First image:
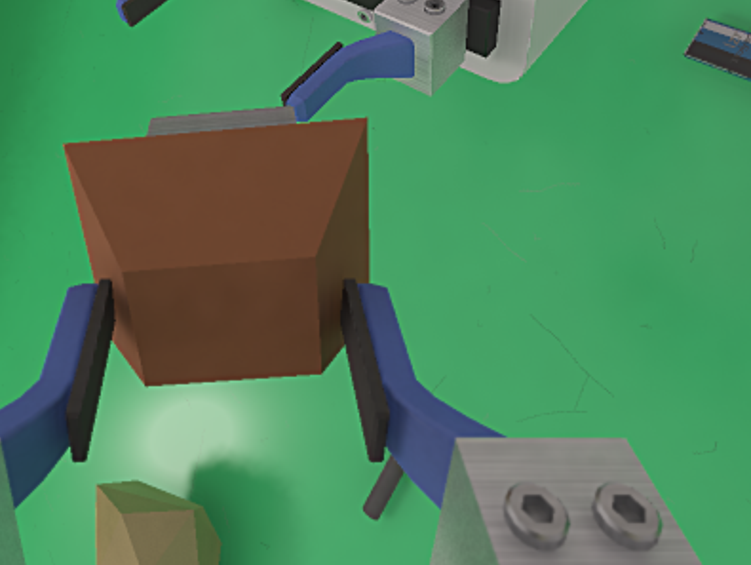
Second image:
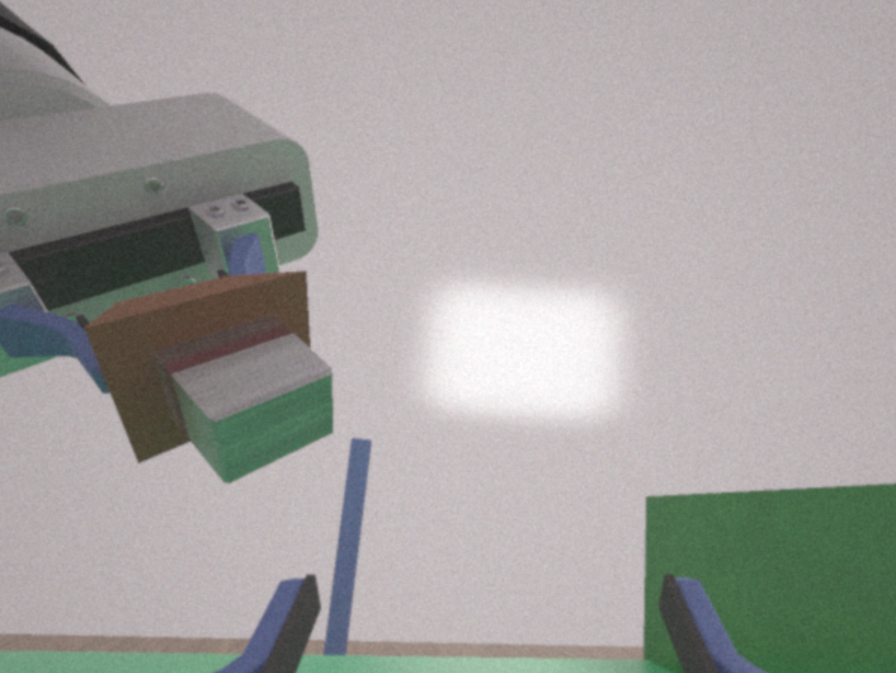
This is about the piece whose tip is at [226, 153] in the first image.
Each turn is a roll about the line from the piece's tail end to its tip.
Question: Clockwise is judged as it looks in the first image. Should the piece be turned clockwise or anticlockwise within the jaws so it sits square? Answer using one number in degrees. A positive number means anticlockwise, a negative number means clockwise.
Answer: -6

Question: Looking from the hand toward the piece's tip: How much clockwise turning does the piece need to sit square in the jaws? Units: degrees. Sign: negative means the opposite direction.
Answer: +6
